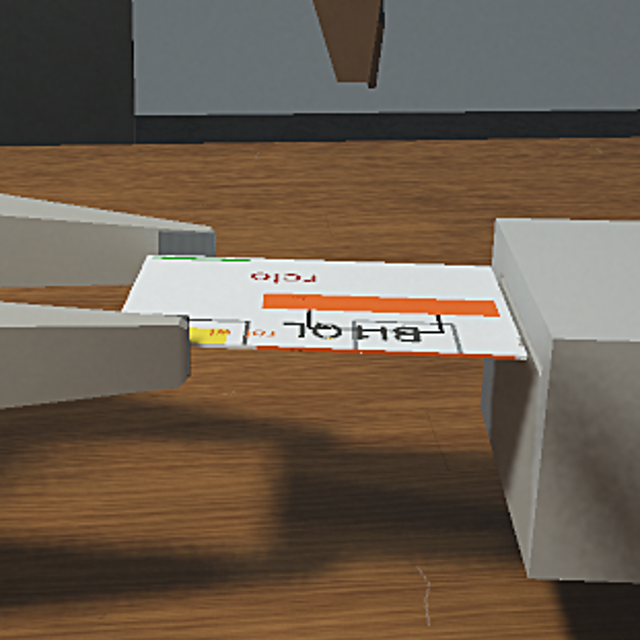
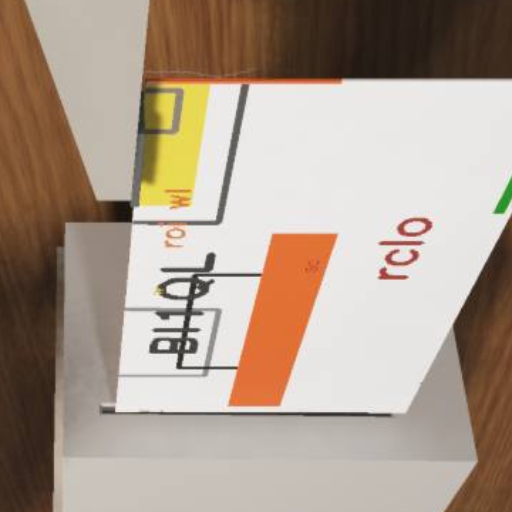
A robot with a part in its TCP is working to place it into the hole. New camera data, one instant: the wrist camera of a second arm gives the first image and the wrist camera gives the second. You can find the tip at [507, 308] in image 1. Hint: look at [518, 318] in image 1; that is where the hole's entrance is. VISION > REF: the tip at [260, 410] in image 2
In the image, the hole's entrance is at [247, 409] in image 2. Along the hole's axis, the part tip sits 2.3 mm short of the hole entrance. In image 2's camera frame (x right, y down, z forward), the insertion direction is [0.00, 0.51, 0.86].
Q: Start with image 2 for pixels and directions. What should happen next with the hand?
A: Shift the part 0.24 cm left and 0.07 cm to the far side. Then guide it straight in.
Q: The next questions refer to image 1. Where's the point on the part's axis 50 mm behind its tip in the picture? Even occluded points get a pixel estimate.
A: [286, 300]
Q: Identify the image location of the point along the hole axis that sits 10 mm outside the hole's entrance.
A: [473, 316]
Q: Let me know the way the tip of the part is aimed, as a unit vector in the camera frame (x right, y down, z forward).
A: [1.00, 0.03, -0.05]
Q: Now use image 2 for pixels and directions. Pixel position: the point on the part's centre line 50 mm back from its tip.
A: [309, 251]
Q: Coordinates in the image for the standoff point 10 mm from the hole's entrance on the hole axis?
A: [254, 383]
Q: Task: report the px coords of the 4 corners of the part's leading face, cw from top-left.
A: [122, 408], [397, 408], [398, 413], [122, 412]
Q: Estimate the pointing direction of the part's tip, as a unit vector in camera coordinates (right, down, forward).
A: [0.00, 0.50, 0.86]
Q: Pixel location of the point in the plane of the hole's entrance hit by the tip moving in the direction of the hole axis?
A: [258, 416]
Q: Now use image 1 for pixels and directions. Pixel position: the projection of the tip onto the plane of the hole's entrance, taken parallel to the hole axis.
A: [517, 308]
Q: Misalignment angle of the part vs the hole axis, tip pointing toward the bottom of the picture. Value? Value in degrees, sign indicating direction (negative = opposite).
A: 0
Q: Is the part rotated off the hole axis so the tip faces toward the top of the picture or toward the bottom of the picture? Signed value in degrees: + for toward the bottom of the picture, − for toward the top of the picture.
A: 0
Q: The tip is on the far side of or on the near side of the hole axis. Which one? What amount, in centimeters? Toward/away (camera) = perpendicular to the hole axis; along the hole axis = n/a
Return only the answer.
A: Far side, 0.14 cm
